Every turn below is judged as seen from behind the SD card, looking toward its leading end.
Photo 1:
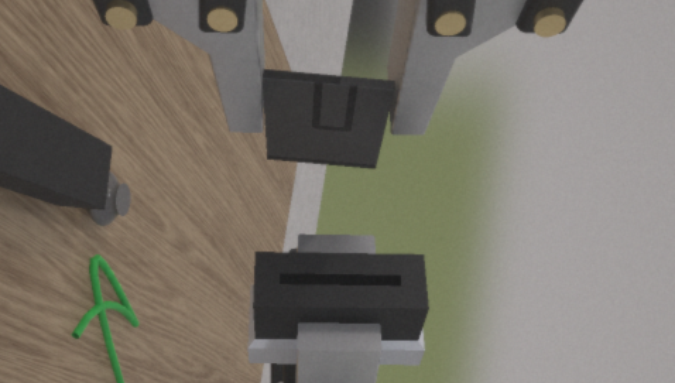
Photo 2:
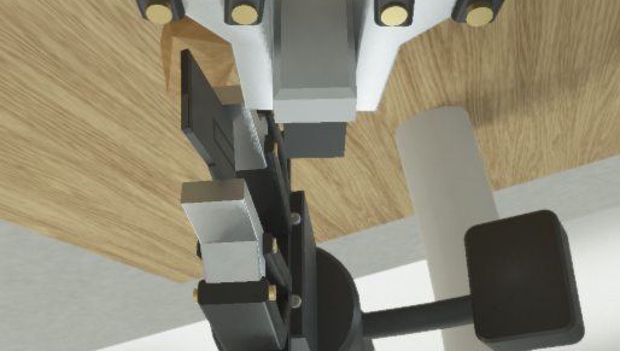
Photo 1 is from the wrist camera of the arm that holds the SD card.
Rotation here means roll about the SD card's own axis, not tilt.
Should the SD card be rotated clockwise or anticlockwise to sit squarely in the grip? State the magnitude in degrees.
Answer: anticlockwise, 5 degrees

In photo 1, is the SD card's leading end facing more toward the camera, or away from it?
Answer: away
